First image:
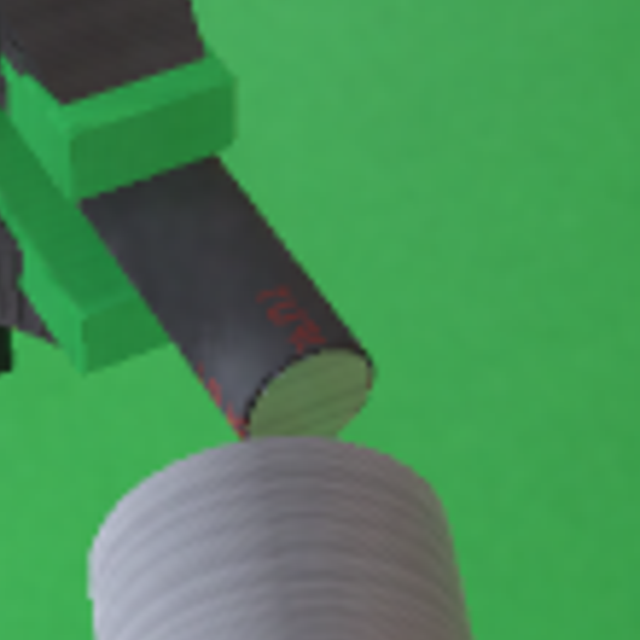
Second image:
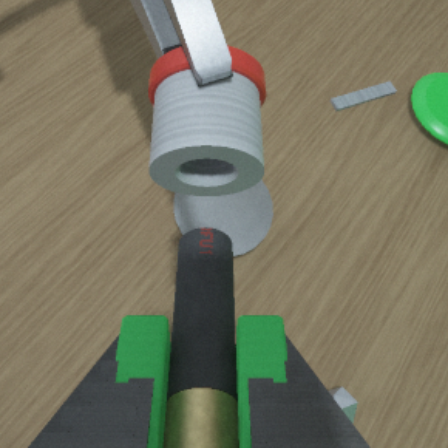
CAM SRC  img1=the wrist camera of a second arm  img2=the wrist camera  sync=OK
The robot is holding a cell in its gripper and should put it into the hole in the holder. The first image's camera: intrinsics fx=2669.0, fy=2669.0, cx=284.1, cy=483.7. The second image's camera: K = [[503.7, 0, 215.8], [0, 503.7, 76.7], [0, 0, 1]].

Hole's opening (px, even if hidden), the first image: [271, 559]
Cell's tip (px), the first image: [310, 404]
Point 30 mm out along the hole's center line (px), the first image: [223, 239]
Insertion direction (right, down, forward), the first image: [0.12, 0.75, -0.65]
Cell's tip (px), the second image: [205, 244]
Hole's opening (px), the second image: [206, 173]
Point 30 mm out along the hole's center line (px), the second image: [205, 337]
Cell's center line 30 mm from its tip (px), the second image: [201, 414]
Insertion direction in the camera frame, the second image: [0.00, -0.81, 0.59]
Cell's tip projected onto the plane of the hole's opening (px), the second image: [206, 181]
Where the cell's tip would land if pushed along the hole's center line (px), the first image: [334, 551]
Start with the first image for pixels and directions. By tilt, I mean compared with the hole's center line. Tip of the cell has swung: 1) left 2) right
2
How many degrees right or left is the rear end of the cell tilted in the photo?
21° left.
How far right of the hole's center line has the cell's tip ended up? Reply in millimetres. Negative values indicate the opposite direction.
+4.1
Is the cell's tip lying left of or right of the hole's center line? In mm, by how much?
Right, 4.1 mm
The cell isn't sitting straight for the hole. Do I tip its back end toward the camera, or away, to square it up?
Away
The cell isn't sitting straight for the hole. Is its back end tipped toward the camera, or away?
Toward
